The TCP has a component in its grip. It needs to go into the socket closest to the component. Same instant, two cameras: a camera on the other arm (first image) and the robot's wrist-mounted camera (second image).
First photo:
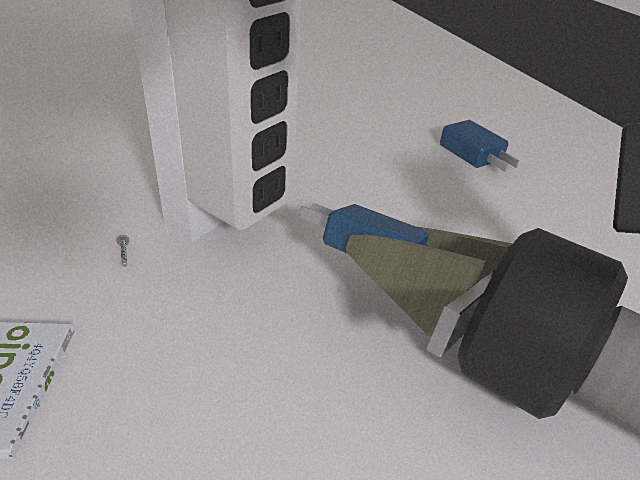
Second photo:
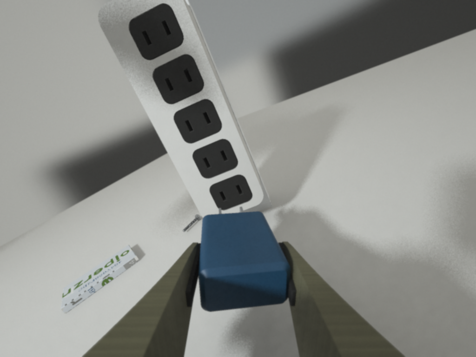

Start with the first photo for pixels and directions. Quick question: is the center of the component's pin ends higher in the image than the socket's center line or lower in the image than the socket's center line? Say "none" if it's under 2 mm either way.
none
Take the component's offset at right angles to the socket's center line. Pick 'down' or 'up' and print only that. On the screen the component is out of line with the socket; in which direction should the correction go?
up
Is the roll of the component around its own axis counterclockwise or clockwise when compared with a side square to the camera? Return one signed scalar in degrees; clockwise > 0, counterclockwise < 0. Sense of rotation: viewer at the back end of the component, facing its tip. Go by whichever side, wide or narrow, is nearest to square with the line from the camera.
-17
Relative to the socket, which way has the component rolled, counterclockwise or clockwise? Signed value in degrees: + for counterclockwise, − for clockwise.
-22
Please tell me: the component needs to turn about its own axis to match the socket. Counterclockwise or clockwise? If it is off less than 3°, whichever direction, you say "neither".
Counterclockwise
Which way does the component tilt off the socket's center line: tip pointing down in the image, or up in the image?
Down
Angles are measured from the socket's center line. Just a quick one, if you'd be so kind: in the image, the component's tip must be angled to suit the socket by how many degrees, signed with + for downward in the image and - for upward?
-5°
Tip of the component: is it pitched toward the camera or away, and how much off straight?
Toward, 6°
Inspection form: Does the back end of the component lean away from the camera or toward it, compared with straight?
The back end leans 6° away from the camera.
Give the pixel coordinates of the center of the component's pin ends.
[306, 209]
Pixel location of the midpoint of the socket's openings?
[269, 189]
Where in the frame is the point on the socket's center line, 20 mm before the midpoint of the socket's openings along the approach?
[297, 203]
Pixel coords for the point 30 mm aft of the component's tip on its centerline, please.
[356, 229]
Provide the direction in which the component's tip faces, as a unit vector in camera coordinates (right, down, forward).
[-0.86, -0.36, 0.36]
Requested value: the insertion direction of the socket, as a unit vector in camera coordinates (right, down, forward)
[-0.79, -0.42, 0.45]
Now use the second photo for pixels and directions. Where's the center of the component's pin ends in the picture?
[230, 211]
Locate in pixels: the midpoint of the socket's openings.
[231, 193]
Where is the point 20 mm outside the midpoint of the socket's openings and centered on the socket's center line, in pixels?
[230, 205]
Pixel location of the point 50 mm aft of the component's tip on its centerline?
[241, 265]
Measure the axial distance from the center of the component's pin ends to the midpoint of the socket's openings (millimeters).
26 mm
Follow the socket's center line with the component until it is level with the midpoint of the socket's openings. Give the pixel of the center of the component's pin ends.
[231, 194]
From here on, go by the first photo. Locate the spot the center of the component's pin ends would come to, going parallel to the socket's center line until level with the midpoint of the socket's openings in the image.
[269, 191]
